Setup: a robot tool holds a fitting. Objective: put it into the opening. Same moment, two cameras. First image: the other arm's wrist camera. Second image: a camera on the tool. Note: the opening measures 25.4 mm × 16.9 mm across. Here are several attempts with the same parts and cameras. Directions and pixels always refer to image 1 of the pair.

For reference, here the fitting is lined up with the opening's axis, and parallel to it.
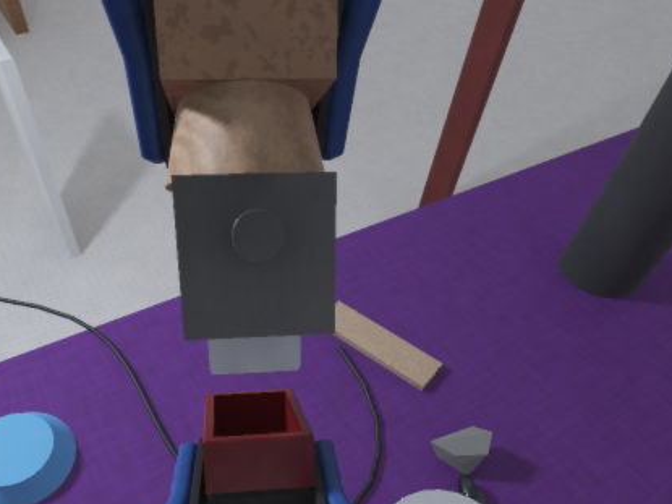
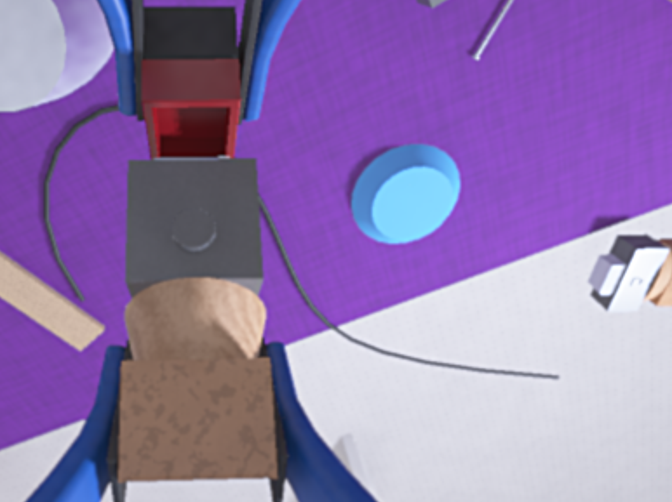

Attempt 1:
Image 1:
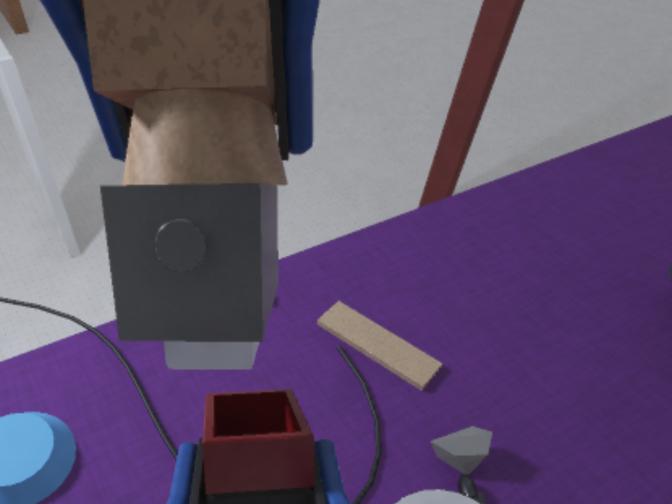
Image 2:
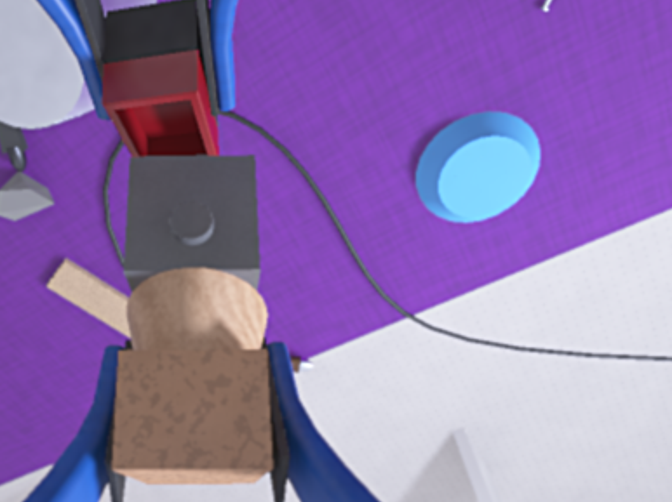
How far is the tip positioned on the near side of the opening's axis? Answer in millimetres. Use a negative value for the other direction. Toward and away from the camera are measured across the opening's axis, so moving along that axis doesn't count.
-3.7

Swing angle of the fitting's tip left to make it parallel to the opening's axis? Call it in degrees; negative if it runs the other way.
-0.5

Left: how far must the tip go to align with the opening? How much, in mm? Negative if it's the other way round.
-6.6

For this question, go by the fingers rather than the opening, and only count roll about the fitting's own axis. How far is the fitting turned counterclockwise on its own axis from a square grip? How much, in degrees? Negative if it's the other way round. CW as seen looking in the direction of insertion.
1.9
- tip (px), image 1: [219, 351]
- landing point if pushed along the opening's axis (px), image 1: [222, 407]

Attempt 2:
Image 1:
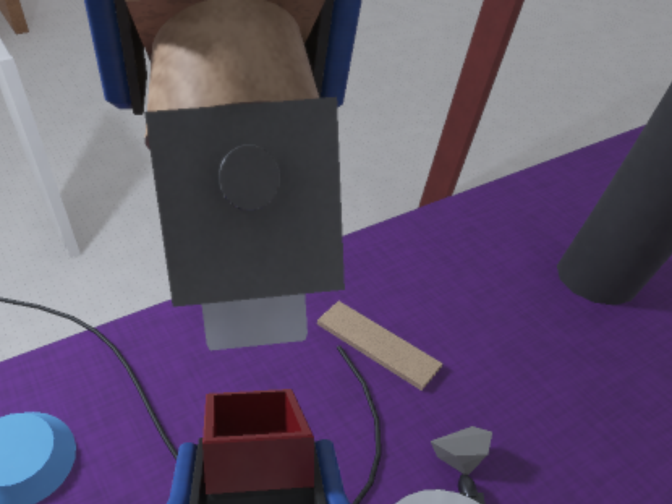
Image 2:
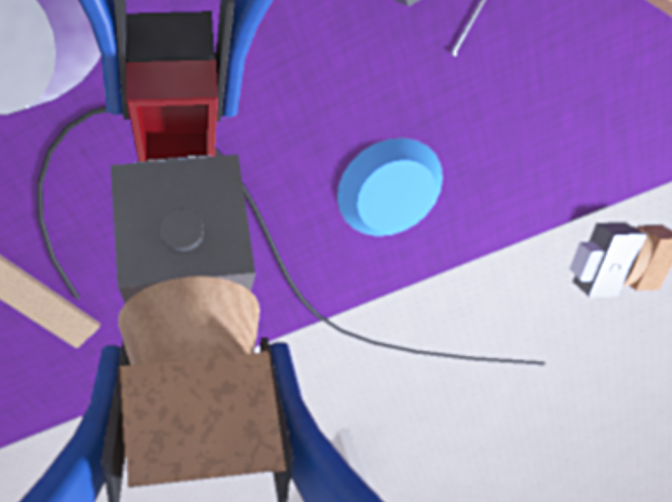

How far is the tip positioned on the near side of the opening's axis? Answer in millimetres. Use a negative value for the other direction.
8.0

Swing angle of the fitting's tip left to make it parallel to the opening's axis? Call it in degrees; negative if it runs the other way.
3.4

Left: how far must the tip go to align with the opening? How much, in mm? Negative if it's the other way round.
0.5

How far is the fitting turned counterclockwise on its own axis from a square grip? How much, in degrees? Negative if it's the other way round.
0.0
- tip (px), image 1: [253, 331]
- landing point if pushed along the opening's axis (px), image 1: [256, 425]
